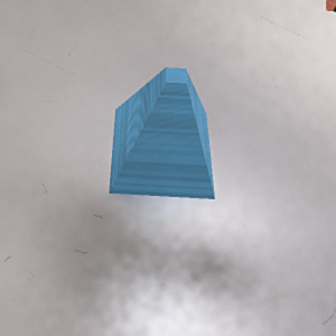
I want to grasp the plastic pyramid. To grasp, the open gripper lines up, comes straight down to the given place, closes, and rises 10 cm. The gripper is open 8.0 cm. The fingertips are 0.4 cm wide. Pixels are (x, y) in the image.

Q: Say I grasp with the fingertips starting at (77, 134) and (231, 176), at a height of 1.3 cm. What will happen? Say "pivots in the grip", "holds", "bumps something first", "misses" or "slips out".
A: holds
